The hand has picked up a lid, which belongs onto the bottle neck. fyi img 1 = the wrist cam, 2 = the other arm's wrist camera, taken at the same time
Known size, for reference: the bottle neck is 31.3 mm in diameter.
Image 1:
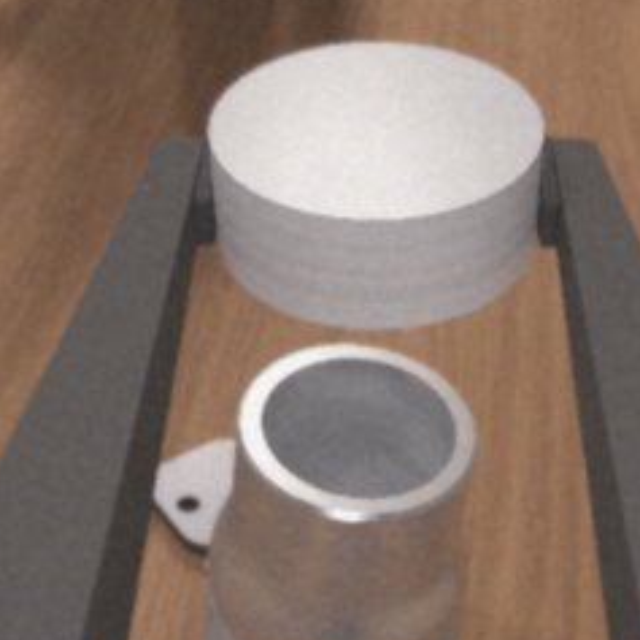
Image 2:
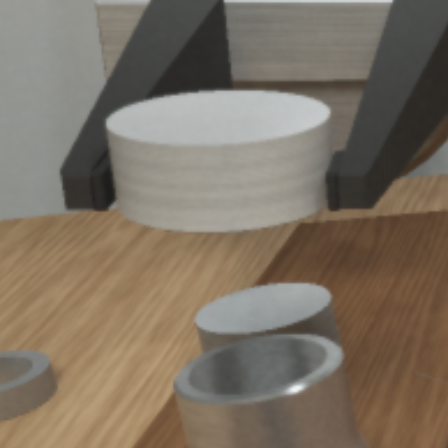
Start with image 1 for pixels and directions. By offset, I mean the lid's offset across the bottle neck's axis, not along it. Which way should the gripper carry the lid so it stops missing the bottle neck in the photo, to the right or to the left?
It should carry it to the right.
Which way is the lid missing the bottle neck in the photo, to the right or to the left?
It's missing it to the left.
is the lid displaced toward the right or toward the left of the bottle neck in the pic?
toward the left
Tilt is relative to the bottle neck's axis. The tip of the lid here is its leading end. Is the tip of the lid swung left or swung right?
It's swung right.
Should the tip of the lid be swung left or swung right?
It should be swung left.
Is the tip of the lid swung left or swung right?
It's swung right.
